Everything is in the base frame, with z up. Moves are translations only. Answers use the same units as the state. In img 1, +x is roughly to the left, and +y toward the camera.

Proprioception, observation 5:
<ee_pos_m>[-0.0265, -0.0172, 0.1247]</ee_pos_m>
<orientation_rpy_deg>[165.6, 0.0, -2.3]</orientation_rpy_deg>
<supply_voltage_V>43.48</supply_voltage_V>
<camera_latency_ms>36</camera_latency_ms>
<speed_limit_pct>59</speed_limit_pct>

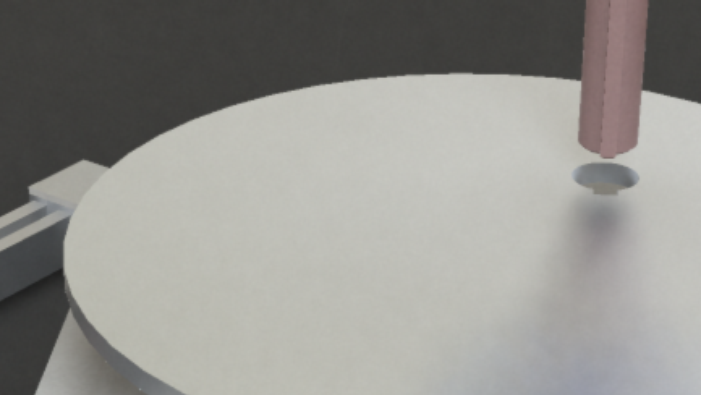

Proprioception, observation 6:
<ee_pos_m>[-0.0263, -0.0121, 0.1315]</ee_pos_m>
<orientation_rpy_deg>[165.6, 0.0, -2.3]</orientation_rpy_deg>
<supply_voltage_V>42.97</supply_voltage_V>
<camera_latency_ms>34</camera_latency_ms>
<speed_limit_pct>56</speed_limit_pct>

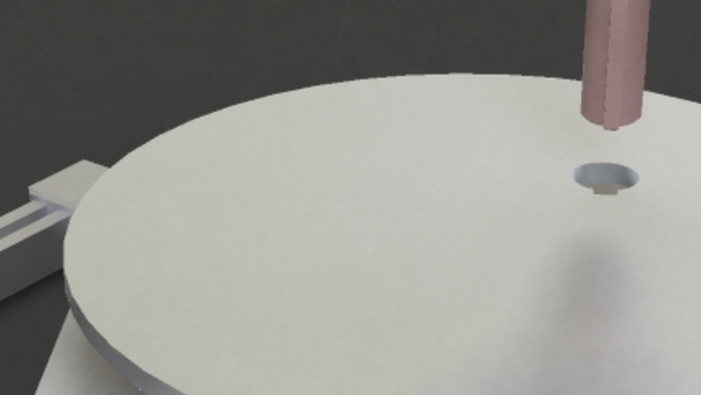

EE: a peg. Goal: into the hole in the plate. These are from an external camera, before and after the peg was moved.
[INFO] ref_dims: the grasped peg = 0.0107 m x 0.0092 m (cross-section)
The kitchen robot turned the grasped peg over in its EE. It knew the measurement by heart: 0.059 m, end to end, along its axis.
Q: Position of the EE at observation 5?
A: [-0.0265, -0.0172, 0.1247]

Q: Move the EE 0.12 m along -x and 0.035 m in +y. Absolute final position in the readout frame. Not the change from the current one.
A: [-0.1463, 0.0229, 0.1315]
